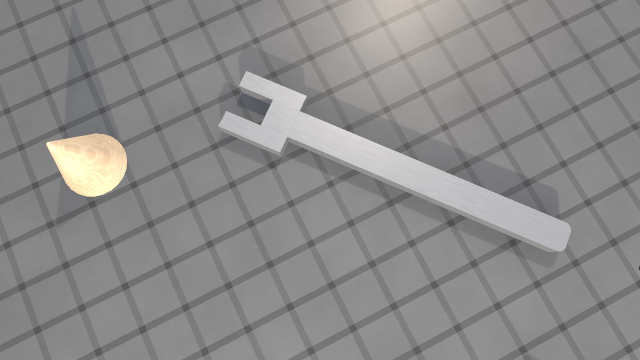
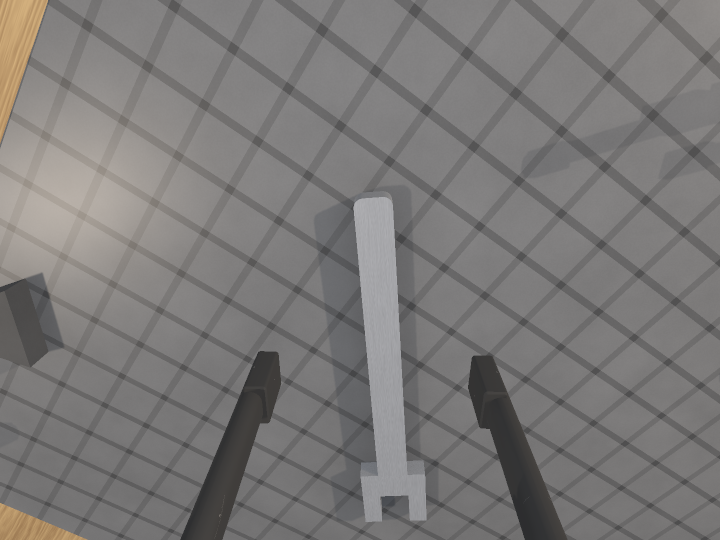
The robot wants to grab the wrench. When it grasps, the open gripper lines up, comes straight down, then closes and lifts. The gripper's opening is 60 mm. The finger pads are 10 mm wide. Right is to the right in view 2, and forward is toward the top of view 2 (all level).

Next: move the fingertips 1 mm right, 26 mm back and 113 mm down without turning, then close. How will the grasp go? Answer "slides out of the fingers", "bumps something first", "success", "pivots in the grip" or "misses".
misses

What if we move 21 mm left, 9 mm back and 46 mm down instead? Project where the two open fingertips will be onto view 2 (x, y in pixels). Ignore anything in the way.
[253, 317] and [395, 320]

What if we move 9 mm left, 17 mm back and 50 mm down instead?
[285, 330] and [422, 332]

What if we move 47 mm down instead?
[302, 298] and [447, 300]

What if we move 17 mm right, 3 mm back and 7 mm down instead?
[334, 364] and [515, 367]

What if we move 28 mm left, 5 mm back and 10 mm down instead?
[205, 361] and [379, 364]

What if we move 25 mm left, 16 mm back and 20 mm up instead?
[186, 450] and [390, 456]
